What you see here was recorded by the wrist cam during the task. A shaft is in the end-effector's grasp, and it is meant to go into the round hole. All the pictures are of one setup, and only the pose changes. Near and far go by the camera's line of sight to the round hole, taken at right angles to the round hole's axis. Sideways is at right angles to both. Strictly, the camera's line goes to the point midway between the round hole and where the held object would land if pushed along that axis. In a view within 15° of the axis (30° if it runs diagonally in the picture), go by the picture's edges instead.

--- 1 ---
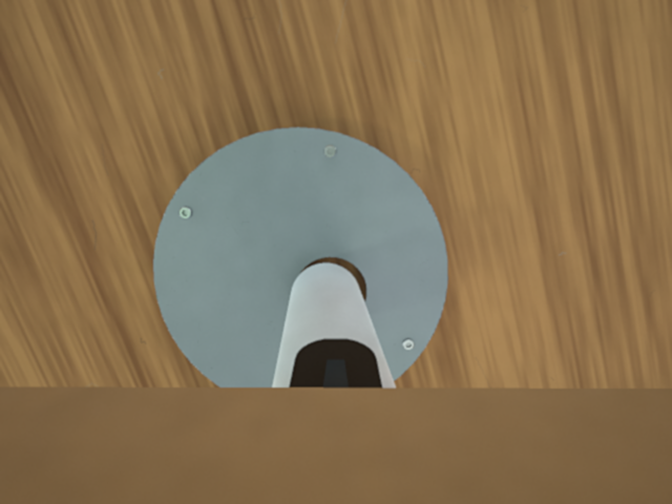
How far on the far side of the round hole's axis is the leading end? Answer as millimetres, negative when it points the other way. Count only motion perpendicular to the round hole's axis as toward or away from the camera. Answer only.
0.2

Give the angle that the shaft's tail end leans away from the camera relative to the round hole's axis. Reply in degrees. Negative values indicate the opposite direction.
-2

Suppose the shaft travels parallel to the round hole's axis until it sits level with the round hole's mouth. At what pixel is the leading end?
(325, 292)

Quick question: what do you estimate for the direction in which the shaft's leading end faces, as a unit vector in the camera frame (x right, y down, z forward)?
[-0.05, -0.18, 0.98]

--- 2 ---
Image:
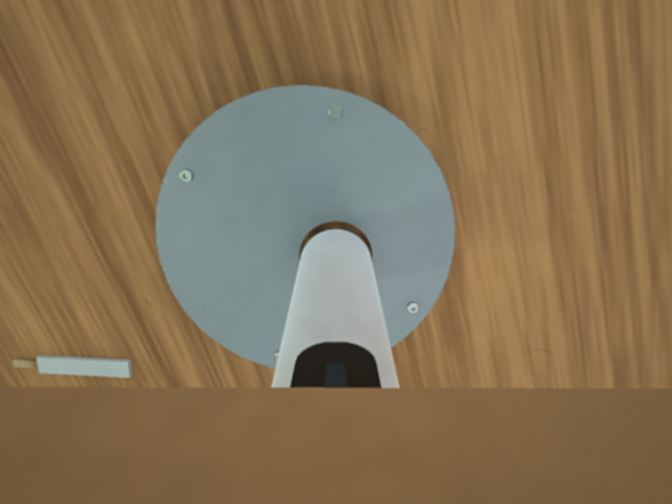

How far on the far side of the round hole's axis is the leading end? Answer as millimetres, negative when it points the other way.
0.0

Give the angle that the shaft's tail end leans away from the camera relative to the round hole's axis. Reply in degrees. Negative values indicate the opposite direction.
0

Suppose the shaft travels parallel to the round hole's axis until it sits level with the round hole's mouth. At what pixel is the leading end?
(335, 256)

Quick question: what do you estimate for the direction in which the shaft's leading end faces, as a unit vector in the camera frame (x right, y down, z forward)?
[0.00, -0.33, 0.95]

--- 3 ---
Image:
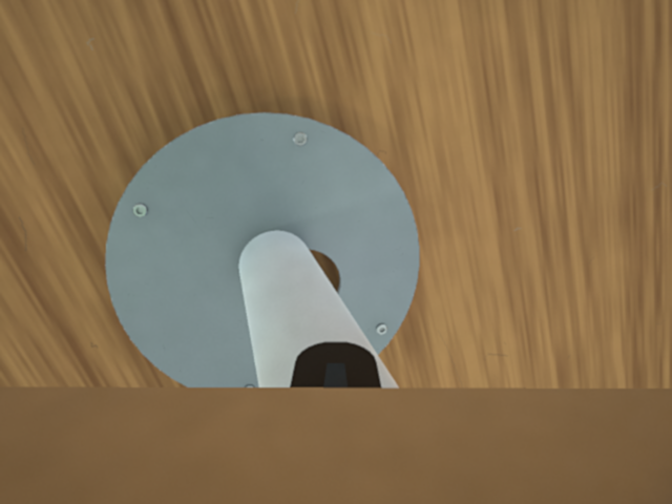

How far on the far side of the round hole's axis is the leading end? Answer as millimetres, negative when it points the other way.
-11.4

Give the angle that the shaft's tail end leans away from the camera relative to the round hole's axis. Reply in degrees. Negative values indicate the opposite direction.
1

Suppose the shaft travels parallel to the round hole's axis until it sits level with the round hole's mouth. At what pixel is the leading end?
(275, 263)

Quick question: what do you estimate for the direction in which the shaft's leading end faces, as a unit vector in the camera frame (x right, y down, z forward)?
[-0.26, -0.32, 0.91]

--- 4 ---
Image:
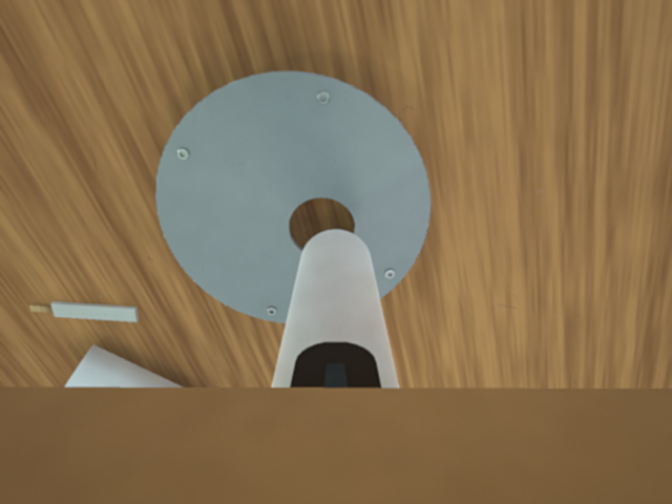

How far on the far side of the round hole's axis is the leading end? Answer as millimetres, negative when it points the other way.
0.1

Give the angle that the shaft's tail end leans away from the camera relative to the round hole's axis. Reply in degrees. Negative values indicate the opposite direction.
-11

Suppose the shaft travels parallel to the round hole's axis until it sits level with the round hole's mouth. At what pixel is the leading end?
(335, 229)

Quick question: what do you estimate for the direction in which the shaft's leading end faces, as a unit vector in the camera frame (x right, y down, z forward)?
[0.00, -0.33, 0.95]

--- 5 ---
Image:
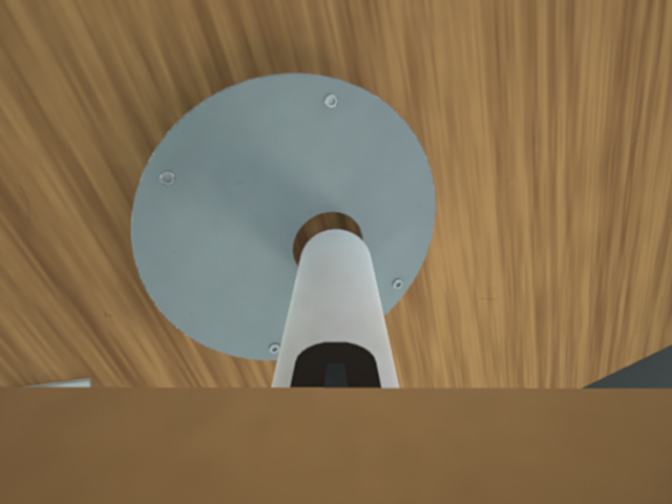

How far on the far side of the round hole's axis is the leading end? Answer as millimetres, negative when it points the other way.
2.4

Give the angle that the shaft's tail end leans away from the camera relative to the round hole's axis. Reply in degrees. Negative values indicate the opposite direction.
-16

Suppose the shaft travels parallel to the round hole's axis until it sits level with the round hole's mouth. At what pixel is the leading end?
(328, 252)

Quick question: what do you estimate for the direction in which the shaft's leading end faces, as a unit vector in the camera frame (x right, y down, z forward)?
[0.00, -0.33, 0.95]

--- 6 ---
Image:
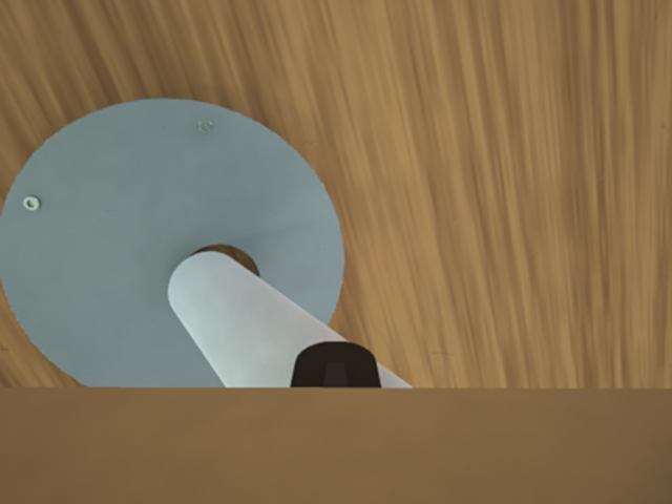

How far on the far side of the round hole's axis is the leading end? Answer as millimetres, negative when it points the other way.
1.0

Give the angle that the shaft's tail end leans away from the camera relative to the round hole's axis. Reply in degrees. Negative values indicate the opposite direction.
-8

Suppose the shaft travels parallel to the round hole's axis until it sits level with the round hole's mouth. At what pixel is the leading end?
(208, 282)

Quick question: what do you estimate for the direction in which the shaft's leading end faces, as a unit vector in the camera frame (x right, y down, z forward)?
[-0.53, -0.23, 0.81]

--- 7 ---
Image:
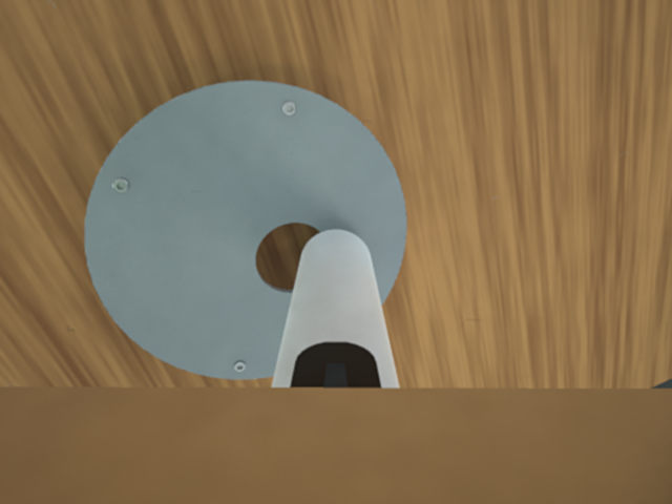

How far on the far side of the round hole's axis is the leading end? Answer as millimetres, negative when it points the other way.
7.9

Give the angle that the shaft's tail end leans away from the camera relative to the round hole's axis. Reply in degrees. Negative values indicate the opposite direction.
-11

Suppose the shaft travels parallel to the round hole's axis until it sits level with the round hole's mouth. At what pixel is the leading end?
(331, 257)

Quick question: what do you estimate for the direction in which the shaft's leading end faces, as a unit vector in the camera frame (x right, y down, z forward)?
[0.00, -0.33, 0.95]

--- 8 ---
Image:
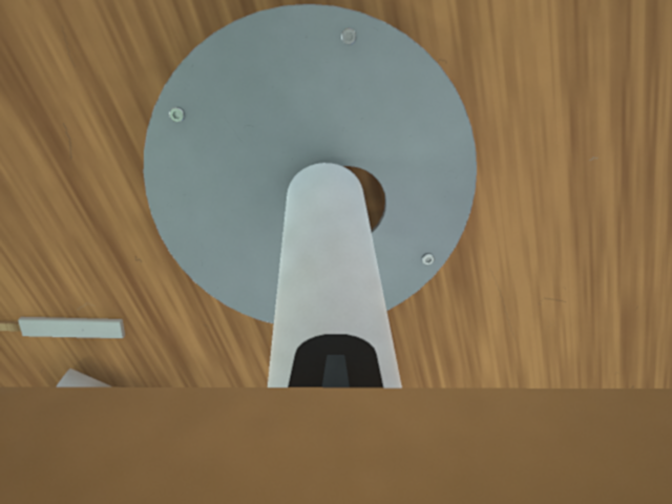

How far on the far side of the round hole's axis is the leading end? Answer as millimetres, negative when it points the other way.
-4.9

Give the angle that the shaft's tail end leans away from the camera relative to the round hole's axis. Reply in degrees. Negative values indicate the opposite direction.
10

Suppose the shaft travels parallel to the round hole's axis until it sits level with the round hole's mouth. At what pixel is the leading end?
(325, 196)

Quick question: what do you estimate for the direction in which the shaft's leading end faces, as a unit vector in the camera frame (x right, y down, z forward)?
[-0.04, -0.58, 0.81]
